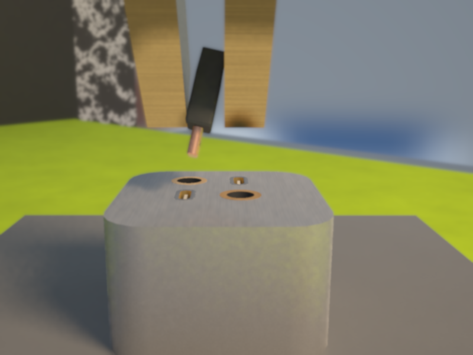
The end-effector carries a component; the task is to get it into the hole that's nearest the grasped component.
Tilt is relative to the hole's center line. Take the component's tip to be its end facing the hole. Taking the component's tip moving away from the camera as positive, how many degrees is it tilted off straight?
-15°
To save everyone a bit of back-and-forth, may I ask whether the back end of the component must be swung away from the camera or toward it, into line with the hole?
Toward
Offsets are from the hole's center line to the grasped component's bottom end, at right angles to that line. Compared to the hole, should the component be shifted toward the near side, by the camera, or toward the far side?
Toward the far side, 2 mm.
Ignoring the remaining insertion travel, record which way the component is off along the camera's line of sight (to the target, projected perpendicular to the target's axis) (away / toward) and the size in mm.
Toward, 2 mm
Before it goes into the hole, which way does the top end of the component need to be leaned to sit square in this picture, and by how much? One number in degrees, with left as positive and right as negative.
13°
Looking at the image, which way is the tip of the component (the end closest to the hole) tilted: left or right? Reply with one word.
left
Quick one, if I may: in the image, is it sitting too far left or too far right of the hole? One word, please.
right
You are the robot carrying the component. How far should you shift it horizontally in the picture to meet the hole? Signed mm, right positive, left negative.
-2 mm
